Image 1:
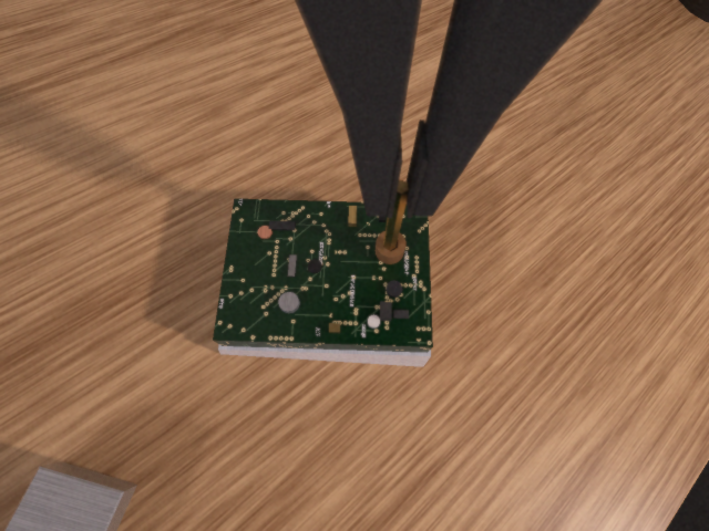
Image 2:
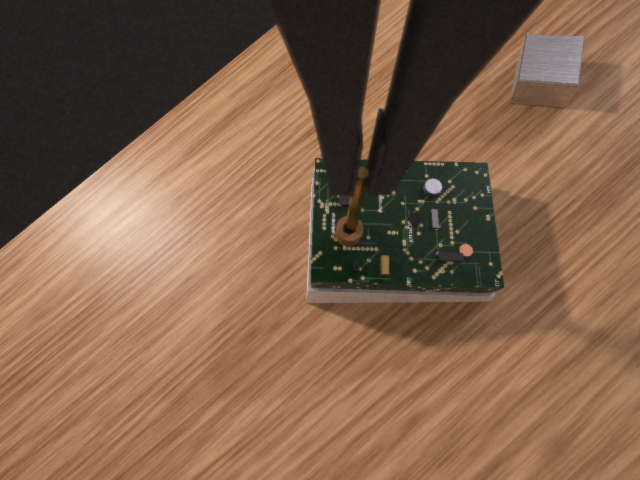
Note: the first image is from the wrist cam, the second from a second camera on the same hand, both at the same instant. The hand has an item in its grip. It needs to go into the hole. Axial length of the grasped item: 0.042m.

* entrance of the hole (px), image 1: (391, 243)
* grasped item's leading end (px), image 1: (389, 244)
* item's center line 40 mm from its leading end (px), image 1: (400, 190)
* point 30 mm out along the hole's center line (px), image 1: (399, 204)
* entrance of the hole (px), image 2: (349, 228)
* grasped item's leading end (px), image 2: (351, 224)
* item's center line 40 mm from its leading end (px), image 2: (361, 176)
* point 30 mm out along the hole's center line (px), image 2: (356, 196)
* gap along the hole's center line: 1.2 mm
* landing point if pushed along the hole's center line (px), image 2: (351, 225)
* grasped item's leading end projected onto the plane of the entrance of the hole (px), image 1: (389, 246)

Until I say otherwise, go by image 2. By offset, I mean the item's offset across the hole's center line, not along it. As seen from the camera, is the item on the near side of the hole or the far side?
far

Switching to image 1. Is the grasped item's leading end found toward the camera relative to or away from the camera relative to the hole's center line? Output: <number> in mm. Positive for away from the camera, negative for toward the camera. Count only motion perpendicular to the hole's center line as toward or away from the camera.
-1.2
